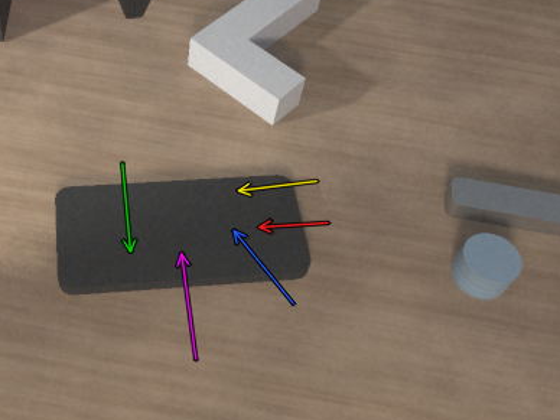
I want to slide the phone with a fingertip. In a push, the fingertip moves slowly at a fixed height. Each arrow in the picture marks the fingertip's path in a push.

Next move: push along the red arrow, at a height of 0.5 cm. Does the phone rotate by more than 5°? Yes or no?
No
